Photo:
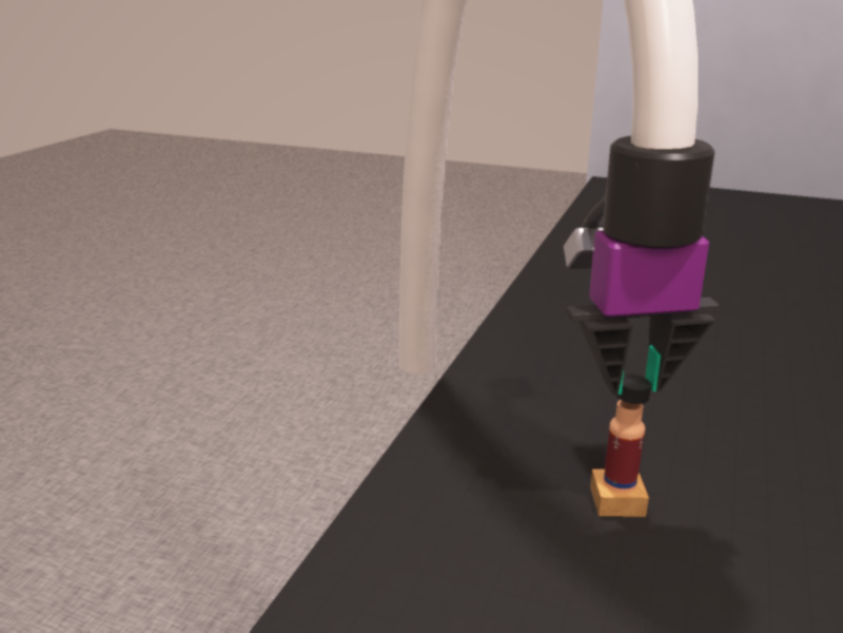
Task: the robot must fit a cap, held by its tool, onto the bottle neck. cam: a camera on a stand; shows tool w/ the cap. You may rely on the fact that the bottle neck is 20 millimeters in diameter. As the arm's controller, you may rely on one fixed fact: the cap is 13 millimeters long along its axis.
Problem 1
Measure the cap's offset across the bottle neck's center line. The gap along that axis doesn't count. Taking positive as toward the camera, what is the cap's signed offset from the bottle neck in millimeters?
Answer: +6.9 mm
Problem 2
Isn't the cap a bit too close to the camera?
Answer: Yes
